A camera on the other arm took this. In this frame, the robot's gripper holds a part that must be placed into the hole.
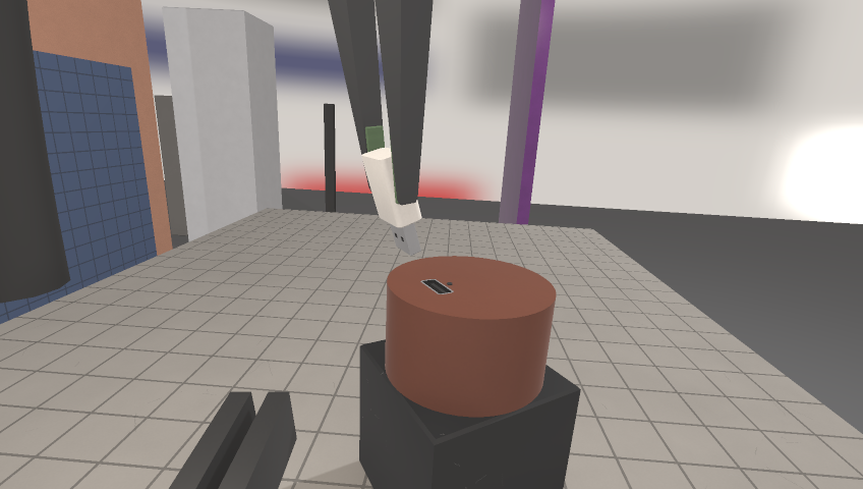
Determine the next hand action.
Swing the part's tail end 16° right and 9° to the far side, pivoting on its leading end. Shift the part 10.6 mm right and 8.9 mm to the near side. Then slide it straight in.
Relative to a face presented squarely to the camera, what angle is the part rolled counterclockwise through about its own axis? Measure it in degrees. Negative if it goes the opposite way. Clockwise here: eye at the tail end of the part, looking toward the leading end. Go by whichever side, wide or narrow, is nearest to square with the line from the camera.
21
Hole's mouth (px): (436, 286)
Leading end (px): (408, 248)
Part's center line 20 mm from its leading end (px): (394, 197)
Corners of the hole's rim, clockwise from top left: (421, 281), (434, 279), (452, 291), (439, 294)
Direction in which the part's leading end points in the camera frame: [0.22, 0.88, 0.42]
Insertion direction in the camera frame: [-0.05, 0.96, 0.28]
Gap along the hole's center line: 10.4 mm
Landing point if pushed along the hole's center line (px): (407, 276)
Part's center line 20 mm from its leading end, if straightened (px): (410, 193)
